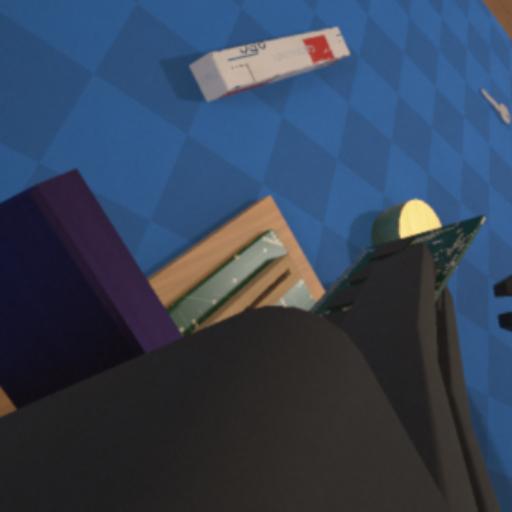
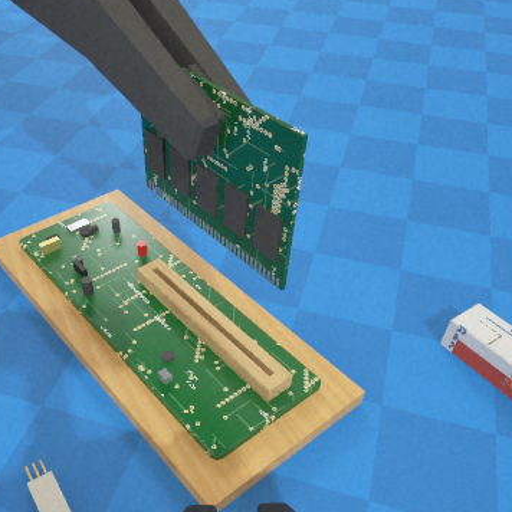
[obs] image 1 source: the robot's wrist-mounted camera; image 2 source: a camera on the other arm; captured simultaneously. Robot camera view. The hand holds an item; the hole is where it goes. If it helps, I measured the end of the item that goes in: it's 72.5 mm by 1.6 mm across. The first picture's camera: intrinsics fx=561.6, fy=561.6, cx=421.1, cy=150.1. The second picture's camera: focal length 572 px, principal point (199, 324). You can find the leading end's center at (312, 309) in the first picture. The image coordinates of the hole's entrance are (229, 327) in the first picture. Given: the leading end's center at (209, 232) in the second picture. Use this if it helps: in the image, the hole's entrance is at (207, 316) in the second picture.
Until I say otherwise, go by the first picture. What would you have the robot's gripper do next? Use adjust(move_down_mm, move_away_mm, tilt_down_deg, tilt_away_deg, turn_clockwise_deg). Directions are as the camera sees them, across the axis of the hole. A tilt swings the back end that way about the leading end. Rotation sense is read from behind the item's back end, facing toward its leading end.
adjust(-0.1, -0.1, 0, 0, 0)
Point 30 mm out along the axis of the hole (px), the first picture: (288, 314)
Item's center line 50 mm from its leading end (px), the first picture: (443, 279)
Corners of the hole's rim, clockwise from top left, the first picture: (147, 400), (287, 269), (290, 274), (151, 406)
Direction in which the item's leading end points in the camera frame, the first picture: [-0.81, 0.30, 0.50]
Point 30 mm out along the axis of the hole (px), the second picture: (208, 257)
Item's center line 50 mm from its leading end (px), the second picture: (211, 88)
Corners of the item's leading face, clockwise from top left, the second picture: (148, 188), (152, 186), (281, 286), (278, 288)
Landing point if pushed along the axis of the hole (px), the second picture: (207, 316)
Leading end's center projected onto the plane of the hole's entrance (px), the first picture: (230, 327)
